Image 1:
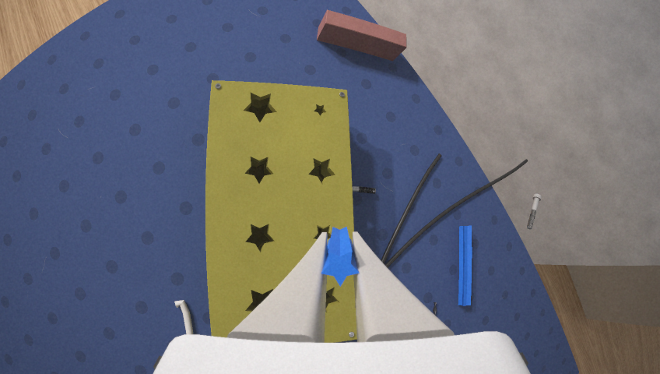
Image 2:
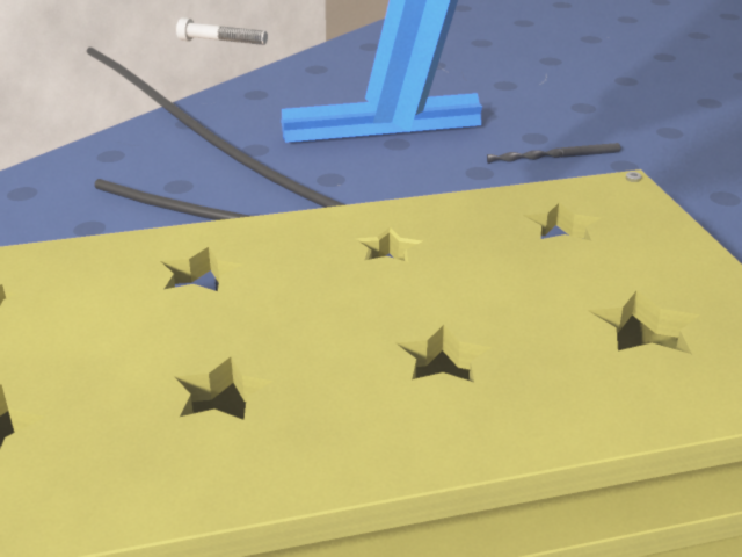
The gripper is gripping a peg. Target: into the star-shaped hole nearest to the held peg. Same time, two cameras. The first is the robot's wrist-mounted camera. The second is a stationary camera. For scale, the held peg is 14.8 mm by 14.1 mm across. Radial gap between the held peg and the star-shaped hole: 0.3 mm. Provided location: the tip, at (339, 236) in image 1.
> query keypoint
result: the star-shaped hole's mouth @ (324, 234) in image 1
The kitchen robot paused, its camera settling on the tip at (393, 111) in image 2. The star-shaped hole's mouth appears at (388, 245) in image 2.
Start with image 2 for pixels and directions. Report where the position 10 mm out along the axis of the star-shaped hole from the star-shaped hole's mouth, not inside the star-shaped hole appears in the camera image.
(388, 213)

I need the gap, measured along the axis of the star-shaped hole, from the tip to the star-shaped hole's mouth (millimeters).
39 mm

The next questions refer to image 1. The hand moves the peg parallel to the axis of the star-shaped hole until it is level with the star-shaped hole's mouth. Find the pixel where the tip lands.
(323, 236)

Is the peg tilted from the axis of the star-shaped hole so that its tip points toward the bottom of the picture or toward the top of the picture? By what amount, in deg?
up, 8 degrees

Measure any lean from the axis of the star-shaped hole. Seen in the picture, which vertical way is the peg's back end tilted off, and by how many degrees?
Down, 8°

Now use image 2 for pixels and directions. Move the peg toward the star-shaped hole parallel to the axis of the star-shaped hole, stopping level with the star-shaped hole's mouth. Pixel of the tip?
(391, 246)

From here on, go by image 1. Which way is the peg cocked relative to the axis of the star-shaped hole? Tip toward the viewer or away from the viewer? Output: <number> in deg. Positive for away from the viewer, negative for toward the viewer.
19

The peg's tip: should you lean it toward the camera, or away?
toward

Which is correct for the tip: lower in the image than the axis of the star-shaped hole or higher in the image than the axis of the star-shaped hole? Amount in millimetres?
lower, 1 mm

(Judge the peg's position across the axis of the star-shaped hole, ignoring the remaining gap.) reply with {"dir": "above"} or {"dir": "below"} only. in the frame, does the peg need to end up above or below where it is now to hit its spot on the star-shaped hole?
{"dir": "above"}

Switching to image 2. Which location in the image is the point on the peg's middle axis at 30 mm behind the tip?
(422, 9)

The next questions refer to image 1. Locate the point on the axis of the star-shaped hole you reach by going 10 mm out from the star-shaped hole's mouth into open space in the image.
(328, 234)

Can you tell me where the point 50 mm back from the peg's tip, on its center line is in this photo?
(340, 249)

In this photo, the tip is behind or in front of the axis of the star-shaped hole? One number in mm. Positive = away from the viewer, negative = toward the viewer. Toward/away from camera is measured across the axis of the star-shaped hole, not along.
-1

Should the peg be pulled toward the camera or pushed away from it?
pushed

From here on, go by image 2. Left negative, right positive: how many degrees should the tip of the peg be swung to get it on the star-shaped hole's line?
12°
